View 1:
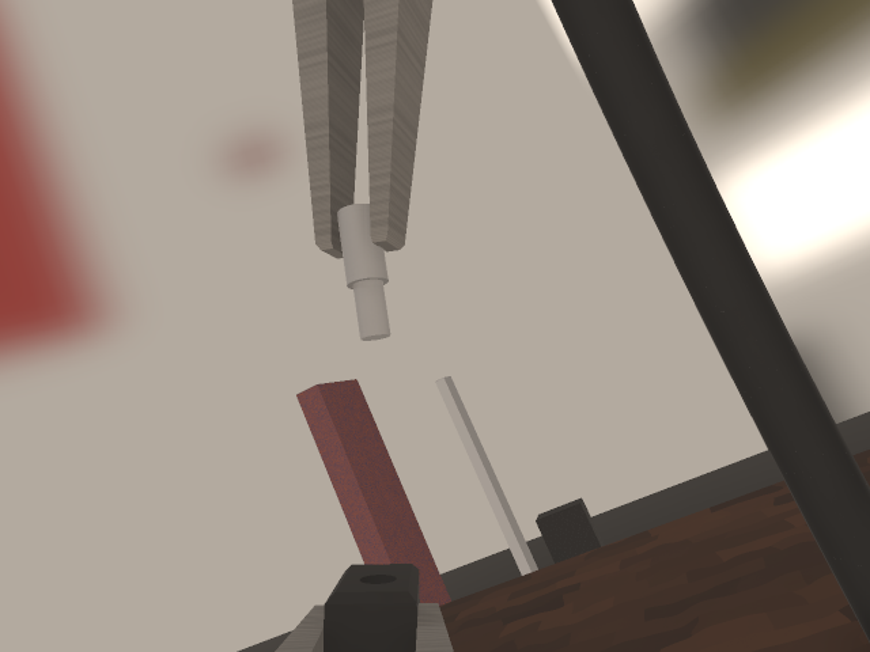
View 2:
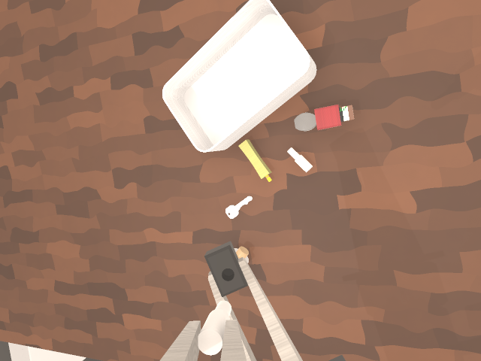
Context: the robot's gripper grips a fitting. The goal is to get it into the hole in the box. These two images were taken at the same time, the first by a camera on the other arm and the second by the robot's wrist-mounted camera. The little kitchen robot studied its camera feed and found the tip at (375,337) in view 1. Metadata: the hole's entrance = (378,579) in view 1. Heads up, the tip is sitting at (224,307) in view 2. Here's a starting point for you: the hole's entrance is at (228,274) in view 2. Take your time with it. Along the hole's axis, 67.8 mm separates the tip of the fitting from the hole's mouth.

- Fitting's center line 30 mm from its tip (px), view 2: (213,332)
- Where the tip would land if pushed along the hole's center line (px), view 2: (228,277)

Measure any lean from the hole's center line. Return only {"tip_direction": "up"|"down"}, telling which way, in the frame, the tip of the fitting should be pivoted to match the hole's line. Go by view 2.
{"tip_direction": "down"}

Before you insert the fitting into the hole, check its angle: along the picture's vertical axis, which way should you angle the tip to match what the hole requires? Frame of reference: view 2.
Down
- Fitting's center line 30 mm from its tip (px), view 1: (361,241)
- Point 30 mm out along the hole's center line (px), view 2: (226,285)
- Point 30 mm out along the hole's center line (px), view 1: (378,468)
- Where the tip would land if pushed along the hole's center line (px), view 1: (374,581)

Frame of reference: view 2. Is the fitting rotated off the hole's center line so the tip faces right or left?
Right

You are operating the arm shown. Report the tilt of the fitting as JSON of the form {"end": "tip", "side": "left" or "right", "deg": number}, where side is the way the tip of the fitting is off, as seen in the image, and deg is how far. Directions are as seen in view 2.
{"end": "tip", "side": "right", "deg": 8}

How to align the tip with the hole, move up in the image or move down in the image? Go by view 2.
Up

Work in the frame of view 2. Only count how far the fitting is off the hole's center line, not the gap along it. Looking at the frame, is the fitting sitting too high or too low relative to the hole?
Too low

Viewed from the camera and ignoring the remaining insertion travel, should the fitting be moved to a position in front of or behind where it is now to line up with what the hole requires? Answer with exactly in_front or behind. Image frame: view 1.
behind

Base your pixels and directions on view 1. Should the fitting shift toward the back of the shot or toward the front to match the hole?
Toward the back

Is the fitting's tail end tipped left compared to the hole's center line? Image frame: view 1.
Yes

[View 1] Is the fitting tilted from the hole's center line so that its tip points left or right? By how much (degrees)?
Right, 8°
